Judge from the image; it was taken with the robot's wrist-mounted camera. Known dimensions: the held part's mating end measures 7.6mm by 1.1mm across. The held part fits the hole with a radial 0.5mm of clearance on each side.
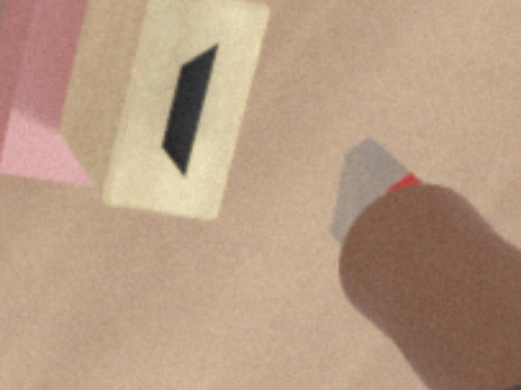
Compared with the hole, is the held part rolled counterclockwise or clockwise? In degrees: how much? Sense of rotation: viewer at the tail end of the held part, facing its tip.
counterclockwise, 5°

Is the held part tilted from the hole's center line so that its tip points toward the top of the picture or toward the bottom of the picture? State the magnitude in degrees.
up, 1°

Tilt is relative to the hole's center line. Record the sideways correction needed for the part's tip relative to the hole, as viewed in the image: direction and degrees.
Right, 3°

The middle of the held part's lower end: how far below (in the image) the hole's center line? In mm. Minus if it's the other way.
1

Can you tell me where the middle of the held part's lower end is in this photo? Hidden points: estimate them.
(346, 192)

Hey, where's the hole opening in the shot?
(186, 108)

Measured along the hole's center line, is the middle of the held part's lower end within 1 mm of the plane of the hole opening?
no

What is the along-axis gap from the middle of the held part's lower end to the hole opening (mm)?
11 mm

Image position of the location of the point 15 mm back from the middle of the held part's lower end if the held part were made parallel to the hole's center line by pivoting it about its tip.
(467, 319)

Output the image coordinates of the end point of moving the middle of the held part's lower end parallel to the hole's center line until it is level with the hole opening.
(280, 123)
